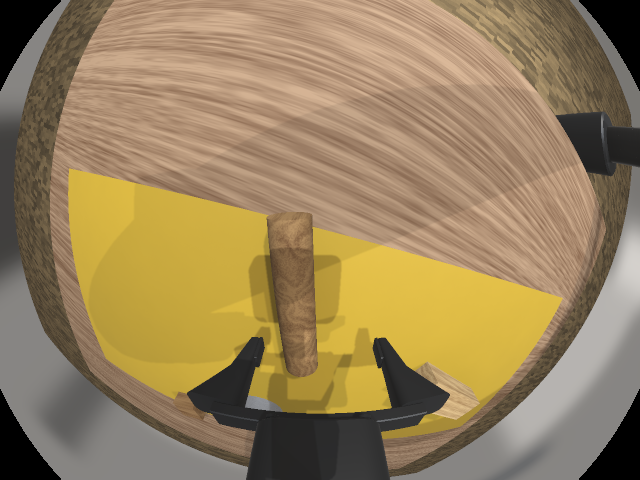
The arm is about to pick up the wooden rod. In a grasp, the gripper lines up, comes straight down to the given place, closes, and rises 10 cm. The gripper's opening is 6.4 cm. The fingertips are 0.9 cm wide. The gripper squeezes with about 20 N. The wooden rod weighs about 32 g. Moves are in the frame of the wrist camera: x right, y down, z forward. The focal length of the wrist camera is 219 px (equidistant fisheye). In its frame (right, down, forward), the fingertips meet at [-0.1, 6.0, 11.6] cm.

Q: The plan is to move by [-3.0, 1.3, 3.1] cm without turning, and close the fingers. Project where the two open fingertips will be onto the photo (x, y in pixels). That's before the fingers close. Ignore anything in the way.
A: [236, 335] and [321, 340]

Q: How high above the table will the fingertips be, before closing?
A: 0.6 cm

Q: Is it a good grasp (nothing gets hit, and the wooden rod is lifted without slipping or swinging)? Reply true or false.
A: true

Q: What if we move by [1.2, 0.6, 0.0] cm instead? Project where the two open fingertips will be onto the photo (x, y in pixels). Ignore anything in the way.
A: [284, 352] and [391, 350]

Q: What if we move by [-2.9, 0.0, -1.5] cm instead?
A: [209, 347] and [323, 357]
